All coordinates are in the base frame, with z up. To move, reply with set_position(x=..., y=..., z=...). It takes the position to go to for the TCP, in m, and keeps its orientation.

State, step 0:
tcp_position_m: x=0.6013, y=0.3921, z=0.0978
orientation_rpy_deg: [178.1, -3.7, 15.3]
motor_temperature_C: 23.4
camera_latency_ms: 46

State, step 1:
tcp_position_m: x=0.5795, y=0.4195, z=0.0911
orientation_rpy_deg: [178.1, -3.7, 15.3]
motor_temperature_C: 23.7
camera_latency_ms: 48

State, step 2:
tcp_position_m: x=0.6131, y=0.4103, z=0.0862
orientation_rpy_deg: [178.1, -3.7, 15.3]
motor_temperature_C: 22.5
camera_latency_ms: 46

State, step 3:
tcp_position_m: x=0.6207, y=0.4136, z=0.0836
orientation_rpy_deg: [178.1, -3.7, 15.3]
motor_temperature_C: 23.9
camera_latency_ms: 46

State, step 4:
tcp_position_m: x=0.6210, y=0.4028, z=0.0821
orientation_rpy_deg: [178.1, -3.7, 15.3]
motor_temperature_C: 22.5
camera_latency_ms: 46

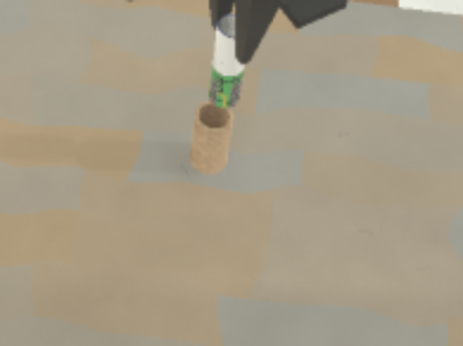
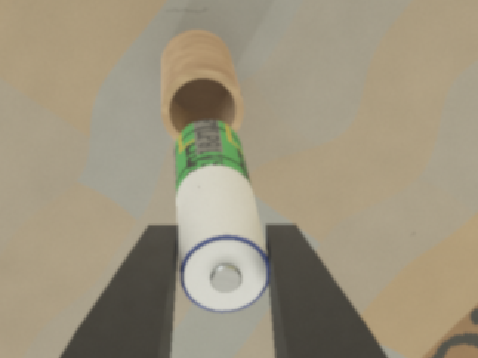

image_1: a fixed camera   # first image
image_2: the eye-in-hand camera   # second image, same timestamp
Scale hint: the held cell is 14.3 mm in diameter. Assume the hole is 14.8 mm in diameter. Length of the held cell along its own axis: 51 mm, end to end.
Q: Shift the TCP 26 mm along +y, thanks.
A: set_position(x=0.6210, y=0.4288, z=0.0821)
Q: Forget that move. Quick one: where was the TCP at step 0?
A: x=0.6013, y=0.3921, z=0.0978
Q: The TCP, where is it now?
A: x=0.6210, y=0.4028, z=0.0821
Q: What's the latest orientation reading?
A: [178.1, -3.7, 15.3]
